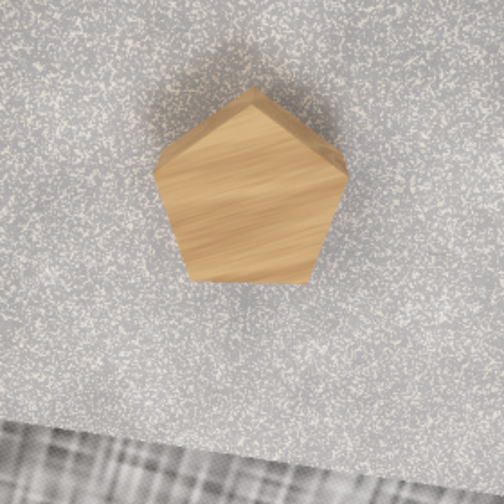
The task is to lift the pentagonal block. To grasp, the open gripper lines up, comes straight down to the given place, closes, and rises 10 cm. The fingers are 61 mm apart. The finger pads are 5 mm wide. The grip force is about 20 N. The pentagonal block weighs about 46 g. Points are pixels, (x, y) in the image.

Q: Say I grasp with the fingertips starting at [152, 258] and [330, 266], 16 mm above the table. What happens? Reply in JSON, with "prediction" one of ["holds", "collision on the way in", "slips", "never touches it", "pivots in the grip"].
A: {"prediction": "holds"}
